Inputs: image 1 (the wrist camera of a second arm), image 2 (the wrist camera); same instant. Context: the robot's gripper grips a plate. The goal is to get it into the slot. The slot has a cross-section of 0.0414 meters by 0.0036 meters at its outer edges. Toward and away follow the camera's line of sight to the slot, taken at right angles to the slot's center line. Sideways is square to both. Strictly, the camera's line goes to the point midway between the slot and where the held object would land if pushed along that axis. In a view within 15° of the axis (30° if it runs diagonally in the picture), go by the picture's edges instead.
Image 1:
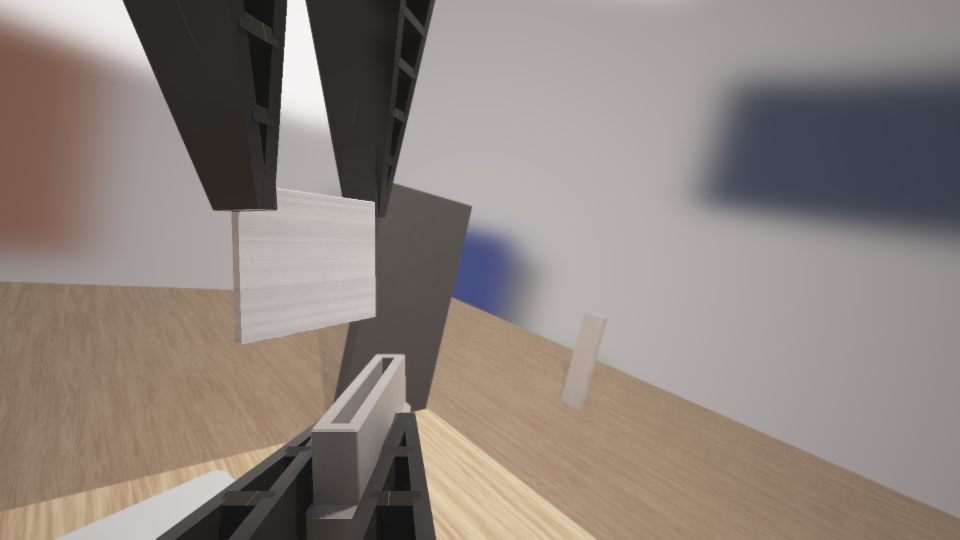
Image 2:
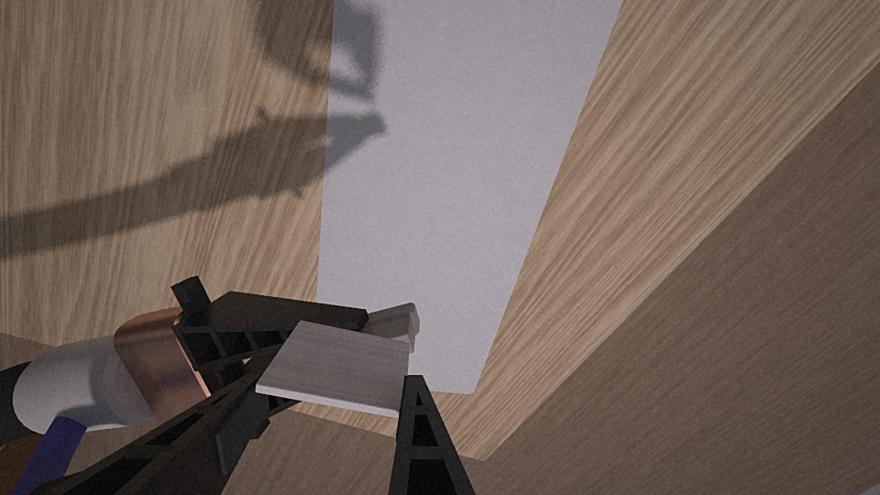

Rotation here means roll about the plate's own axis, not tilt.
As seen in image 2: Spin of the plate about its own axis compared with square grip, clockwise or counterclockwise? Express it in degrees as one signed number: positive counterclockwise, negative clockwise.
-14
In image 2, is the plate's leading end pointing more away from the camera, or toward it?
Away
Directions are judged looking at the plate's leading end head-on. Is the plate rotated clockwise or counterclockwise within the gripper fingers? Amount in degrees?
Counterclockwise, 14°
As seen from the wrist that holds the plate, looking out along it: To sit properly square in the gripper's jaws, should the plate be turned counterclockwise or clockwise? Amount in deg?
Counterclockwise, 14°
